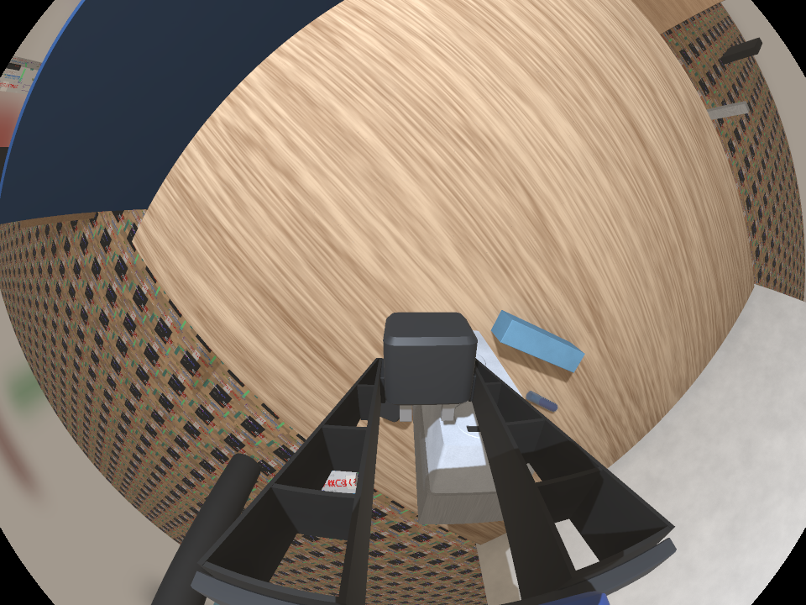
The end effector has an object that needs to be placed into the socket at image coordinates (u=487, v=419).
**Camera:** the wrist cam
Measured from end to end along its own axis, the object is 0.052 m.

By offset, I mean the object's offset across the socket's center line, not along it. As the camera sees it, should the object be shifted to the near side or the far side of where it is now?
the far side

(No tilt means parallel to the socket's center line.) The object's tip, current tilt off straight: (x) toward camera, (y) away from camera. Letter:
y

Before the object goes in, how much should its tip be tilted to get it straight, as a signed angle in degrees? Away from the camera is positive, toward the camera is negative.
-4°

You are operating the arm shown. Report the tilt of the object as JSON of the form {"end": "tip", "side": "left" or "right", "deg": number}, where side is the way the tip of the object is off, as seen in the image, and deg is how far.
{"end": "tip", "side": "right", "deg": 5}

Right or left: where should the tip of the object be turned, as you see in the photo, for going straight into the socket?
left

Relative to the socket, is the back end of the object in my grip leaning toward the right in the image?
No

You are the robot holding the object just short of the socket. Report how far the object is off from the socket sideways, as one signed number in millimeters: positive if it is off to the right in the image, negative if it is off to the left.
-37.1 mm

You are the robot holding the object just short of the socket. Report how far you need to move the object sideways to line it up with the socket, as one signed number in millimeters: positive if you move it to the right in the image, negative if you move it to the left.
+37.1 mm

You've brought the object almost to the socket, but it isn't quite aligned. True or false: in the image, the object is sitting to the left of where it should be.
True
